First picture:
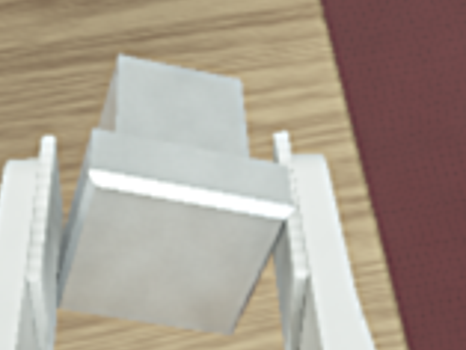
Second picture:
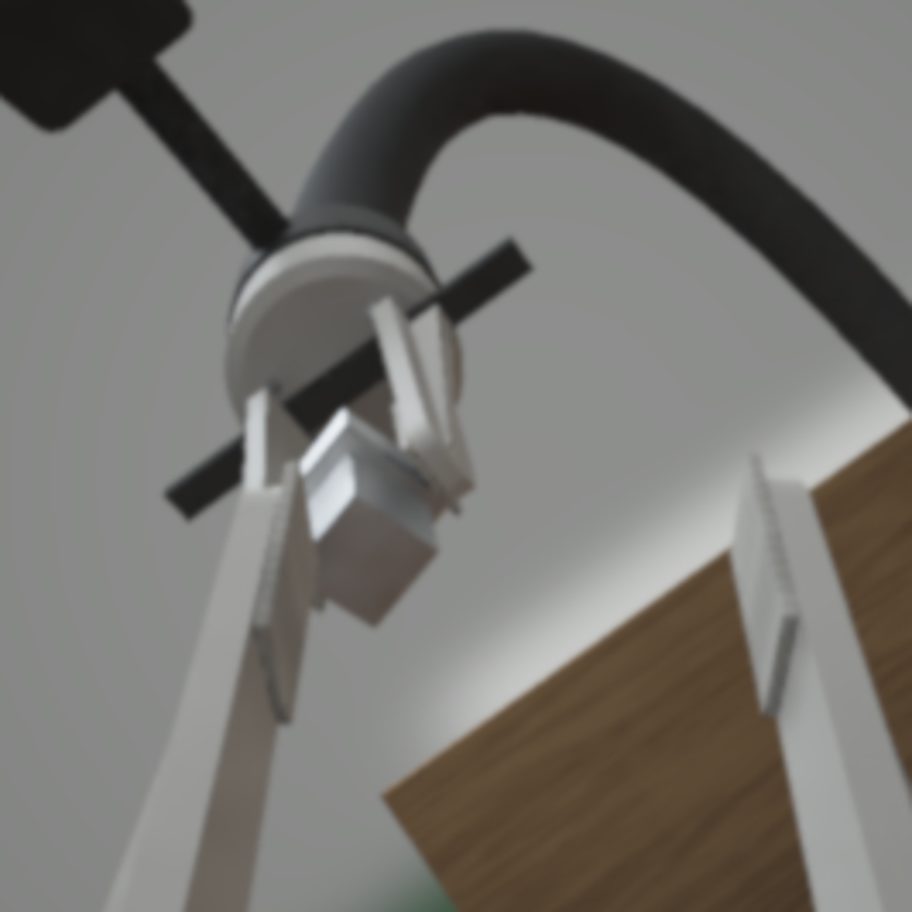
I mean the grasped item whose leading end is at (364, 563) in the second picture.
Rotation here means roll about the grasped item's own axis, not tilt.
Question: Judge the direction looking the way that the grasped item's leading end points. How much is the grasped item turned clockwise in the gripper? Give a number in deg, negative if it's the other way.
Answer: 16
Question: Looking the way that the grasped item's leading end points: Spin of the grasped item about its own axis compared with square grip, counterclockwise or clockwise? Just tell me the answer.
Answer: Clockwise
